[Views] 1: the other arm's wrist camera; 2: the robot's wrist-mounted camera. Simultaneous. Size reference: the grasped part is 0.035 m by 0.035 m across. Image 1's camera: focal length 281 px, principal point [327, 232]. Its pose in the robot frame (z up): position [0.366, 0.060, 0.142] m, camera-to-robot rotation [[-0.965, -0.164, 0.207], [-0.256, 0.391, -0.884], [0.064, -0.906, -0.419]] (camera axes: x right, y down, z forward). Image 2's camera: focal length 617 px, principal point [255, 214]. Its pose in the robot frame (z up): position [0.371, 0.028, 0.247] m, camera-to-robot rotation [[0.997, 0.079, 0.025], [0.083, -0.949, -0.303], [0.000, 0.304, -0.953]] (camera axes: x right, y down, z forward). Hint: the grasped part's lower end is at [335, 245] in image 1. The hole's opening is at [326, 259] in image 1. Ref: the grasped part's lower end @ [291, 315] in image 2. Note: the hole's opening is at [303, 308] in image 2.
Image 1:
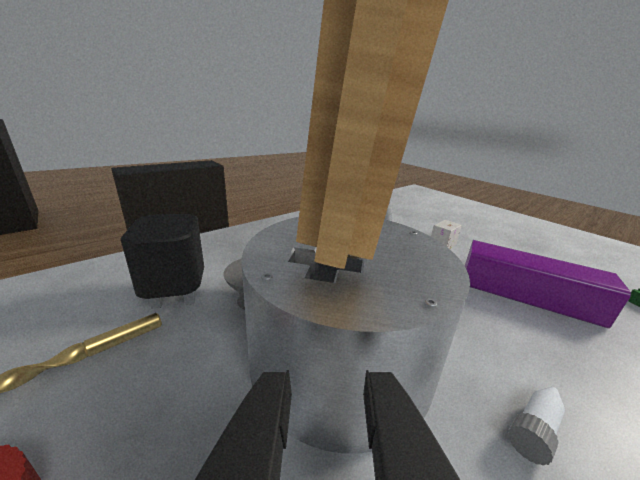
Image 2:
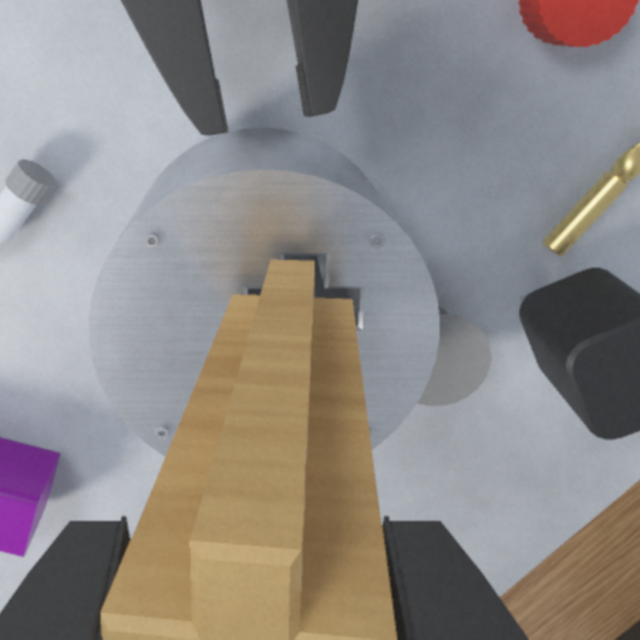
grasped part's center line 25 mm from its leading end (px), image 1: [345, 196]
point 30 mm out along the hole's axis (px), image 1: [330, 201]
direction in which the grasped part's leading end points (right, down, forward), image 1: [-0.15, 0.85, 0.51]
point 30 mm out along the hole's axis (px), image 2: [312, 359]
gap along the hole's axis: 10 mm
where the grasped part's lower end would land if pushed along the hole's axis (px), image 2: [289, 301]
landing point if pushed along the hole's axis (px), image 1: [334, 263]

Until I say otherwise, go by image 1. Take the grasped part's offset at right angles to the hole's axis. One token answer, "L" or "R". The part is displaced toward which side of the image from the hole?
R

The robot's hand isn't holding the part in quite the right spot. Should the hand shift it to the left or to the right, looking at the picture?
It should shift it to the left.

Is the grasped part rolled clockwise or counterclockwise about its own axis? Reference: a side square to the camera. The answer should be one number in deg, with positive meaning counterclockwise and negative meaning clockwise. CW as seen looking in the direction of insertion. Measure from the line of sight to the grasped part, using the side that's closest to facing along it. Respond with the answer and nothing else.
-3

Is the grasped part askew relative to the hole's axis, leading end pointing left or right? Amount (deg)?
5° left

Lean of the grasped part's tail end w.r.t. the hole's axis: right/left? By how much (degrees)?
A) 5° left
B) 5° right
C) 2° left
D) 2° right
B

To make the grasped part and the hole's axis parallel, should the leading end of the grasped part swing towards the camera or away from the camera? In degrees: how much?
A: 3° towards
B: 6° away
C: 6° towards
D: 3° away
C

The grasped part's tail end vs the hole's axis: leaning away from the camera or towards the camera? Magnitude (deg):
6° towards

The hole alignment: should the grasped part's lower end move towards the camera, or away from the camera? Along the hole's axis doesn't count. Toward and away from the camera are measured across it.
away

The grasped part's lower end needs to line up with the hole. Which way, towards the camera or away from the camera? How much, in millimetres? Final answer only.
3 mm away
